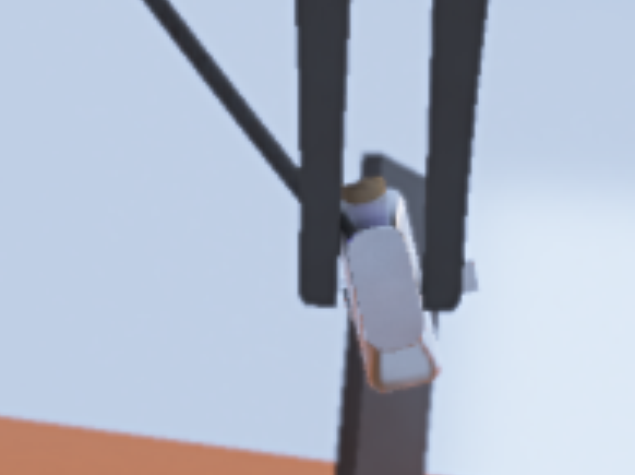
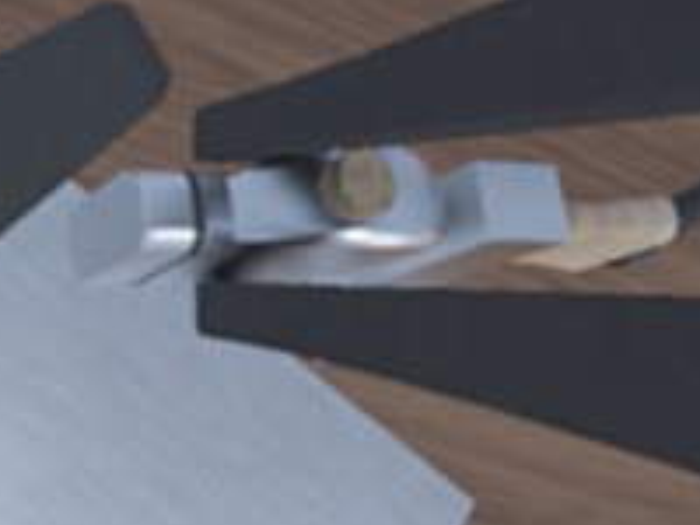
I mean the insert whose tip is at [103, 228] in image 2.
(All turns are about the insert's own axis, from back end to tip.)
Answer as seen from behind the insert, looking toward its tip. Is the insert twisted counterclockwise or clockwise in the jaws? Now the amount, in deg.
clockwise, 15.2 degrees
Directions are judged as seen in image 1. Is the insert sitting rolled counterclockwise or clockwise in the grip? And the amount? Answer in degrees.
counterclockwise, 15.2 degrees
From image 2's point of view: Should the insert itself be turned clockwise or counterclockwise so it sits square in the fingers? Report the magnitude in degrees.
clockwise, 15.2 degrees
